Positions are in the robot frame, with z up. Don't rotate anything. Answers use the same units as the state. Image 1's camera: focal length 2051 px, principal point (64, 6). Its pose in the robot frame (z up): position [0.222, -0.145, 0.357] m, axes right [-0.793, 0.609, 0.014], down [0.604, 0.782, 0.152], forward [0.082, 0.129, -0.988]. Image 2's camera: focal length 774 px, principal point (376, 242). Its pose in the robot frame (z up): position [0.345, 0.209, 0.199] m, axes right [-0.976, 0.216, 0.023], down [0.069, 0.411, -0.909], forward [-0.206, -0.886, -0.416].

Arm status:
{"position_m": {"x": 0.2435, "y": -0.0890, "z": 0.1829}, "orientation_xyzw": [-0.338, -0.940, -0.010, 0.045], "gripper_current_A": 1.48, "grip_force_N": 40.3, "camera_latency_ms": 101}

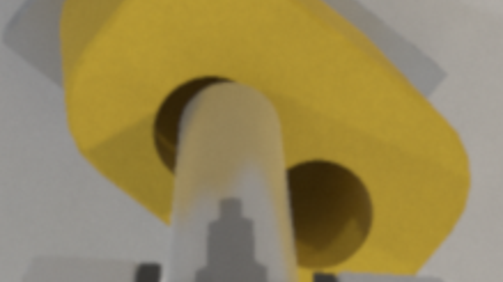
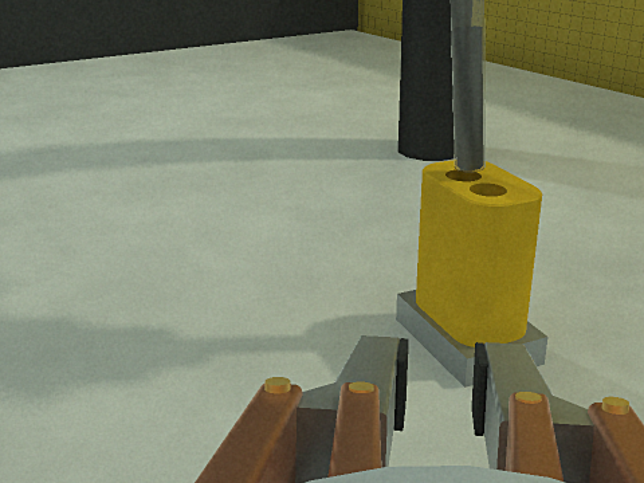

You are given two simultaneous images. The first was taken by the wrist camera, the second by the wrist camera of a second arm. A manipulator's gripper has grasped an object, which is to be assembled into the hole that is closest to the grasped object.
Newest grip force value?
40.3 N
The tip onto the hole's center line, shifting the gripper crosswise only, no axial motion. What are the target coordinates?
{"x": 0.2460, "y": -0.0897, "z": 0.1829}
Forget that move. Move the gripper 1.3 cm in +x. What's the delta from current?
{"x": 0.0130, "y": 0.0000, "z": 0.0000}
